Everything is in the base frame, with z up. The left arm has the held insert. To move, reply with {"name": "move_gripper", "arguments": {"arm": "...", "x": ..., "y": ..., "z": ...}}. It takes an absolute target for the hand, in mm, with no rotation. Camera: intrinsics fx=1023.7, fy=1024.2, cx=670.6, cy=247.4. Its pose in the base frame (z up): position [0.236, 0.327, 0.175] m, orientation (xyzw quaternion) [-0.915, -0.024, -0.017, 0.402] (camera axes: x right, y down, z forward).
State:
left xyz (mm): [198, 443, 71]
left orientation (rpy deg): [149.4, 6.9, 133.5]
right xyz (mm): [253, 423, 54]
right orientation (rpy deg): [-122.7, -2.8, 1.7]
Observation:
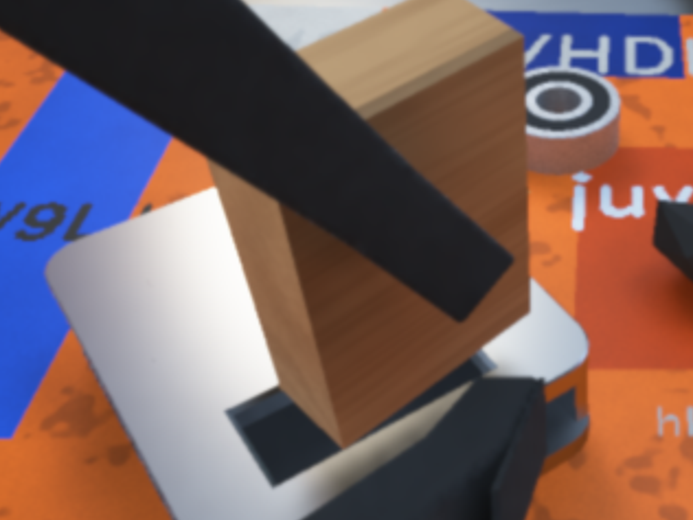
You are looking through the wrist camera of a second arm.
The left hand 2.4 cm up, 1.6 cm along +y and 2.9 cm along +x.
{"name": "move_gripper", "arguments": {"arm": "left", "x": 227, "y": 459, "z": 95}}
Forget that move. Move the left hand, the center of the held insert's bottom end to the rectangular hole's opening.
{"name": "move_gripper", "arguments": {"arm": "left", "x": 188, "y": 442, "z": 61}}
